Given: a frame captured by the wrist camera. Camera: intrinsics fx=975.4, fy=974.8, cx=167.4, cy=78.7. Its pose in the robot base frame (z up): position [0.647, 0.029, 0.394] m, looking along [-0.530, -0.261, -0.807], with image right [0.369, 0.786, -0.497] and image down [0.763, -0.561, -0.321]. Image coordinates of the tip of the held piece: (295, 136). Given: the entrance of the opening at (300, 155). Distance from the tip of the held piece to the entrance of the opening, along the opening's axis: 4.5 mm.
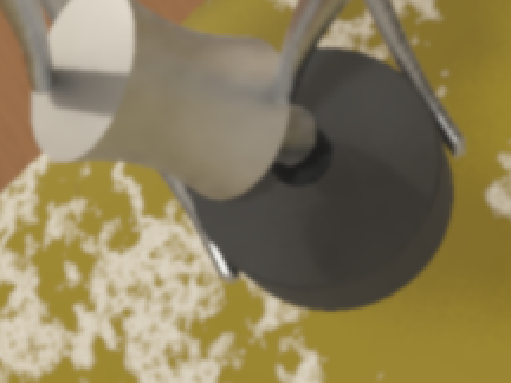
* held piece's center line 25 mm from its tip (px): (214, 112)
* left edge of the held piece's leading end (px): (276, 144)
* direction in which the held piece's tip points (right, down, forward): [0.79, 0.25, 0.56]
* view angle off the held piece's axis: 48 degrees
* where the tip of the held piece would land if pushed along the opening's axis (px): (300, 143)
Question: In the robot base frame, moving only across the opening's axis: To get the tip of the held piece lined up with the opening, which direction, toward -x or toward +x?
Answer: +x
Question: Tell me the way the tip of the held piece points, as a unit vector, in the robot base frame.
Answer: [0.18, 0.33, -0.92]
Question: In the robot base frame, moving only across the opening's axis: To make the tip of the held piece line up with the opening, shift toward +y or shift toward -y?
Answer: -y
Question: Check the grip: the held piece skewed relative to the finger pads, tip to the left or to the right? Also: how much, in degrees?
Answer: 53 degrees right
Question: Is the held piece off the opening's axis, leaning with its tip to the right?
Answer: yes
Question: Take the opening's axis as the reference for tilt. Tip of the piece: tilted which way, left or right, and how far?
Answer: 31° to the right
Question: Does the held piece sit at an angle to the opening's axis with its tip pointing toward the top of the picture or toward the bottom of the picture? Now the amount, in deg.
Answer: 1 degree up
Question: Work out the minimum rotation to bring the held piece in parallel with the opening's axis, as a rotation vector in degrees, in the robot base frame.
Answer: [-29, 11, -2]
